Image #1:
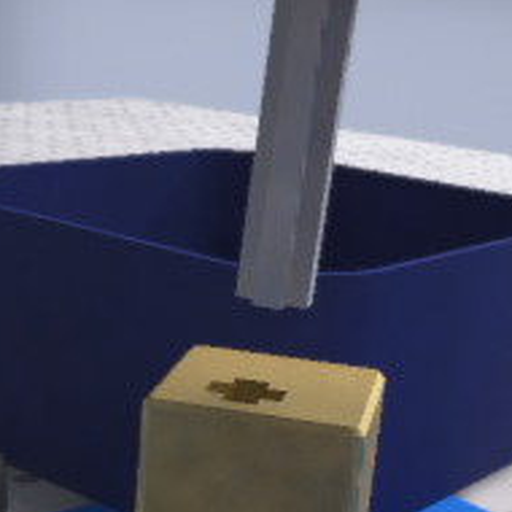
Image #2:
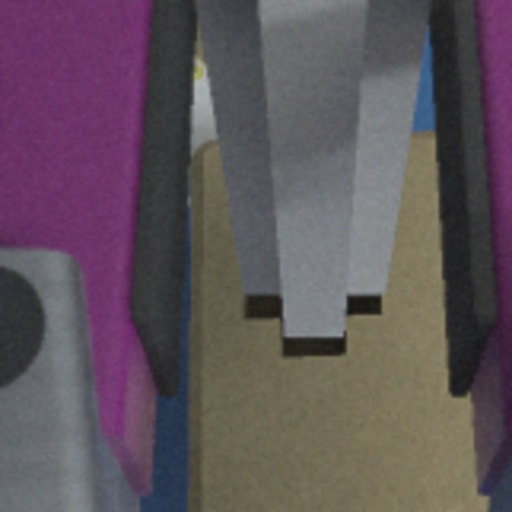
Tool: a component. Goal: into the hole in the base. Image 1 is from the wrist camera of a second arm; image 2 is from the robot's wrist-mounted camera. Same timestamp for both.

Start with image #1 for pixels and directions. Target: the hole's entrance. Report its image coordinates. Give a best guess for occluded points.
(245, 391)
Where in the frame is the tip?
(273, 299)
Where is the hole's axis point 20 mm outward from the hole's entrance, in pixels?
(255, 282)
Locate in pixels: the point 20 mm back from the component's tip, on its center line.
(290, 186)
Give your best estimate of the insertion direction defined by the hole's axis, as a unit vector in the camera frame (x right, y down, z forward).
[-0.07, 0.95, 0.32]
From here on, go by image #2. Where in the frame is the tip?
(314, 264)
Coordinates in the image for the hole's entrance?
(311, 284)
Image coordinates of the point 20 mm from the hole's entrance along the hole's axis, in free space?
(311, 217)
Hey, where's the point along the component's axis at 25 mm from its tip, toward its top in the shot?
(314, 175)
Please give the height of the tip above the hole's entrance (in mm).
17
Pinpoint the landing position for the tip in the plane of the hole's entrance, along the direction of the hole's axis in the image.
(314, 318)
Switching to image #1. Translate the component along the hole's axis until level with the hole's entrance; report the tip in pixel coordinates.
(264, 393)
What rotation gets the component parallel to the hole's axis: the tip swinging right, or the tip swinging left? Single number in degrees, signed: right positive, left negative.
2.5
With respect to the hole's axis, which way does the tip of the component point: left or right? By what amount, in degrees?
2.5° left
